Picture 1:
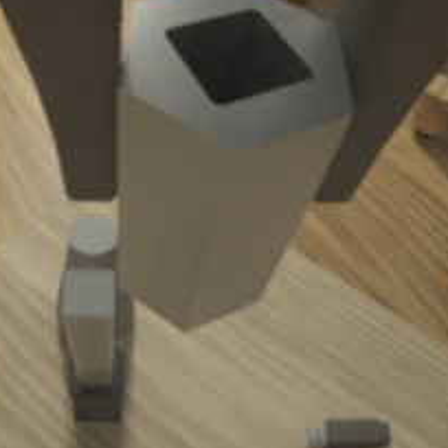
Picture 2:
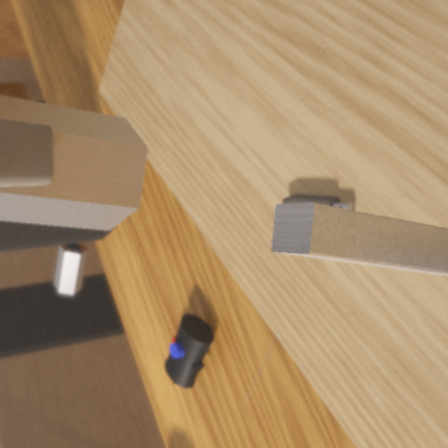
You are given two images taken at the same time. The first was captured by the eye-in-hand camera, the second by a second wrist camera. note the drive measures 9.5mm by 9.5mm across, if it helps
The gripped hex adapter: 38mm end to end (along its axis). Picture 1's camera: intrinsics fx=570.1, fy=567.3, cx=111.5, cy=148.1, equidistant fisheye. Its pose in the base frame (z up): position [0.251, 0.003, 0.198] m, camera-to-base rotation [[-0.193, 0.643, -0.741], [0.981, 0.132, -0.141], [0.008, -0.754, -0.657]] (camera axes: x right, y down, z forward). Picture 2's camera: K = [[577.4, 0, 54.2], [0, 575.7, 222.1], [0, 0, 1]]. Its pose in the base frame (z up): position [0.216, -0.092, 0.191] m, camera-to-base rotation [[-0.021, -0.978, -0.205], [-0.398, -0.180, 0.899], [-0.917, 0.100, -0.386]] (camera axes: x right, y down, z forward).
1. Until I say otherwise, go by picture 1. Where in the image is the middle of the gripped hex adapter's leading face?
(191, 259)
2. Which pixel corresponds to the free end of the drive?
(88, 292)
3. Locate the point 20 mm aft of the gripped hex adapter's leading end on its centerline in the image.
(211, 176)
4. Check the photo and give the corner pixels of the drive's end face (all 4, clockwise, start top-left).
(64, 269), (114, 270), (113, 316), (62, 315)
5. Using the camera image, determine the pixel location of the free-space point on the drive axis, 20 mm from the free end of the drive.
(84, 246)
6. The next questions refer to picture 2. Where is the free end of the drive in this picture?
(291, 228)
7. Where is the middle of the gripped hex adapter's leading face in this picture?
(118, 175)
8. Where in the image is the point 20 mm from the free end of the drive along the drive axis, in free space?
(205, 214)
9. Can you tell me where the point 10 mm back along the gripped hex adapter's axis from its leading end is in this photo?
(72, 168)
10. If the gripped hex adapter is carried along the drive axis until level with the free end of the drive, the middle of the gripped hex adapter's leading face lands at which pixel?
(240, 196)
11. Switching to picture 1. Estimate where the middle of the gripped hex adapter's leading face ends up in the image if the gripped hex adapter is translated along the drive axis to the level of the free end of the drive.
(170, 326)
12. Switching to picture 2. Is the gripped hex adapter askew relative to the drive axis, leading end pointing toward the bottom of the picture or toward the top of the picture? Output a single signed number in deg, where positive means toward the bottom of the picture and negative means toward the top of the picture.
-2
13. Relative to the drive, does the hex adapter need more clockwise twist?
Yes.
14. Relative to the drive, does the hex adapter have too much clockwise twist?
No.
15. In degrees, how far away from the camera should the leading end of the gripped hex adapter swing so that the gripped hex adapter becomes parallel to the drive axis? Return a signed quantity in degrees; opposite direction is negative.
-1
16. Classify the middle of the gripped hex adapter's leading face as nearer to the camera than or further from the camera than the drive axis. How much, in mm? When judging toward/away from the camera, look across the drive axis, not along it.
16 mm further
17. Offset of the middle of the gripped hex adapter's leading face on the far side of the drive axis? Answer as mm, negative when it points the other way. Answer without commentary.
16
